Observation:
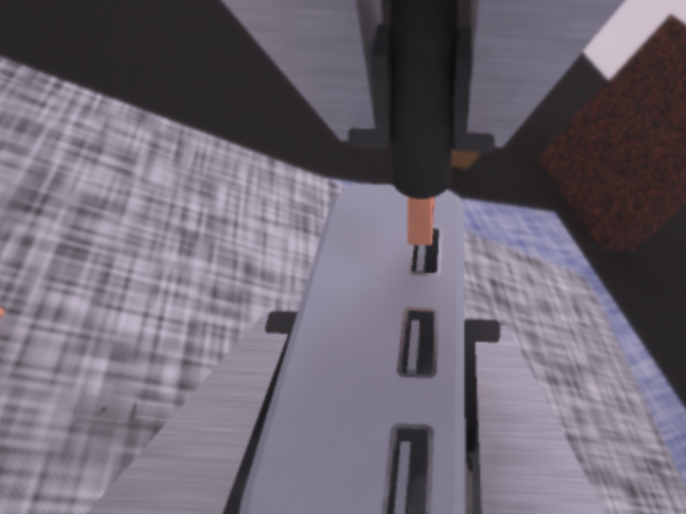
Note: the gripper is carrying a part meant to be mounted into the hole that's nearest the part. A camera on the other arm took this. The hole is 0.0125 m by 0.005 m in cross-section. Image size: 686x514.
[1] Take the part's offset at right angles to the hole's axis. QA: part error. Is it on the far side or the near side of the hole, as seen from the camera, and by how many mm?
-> Near side, 1 mm
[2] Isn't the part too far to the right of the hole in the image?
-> No
